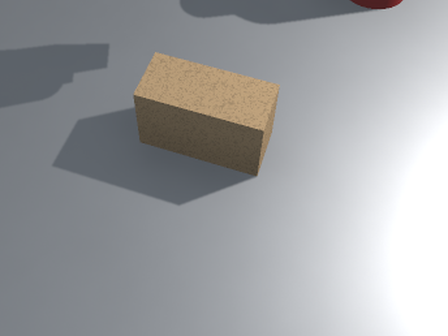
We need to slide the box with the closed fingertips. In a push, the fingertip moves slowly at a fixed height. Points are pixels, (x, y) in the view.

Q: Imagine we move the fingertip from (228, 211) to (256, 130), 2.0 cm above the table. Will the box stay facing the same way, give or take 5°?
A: No.
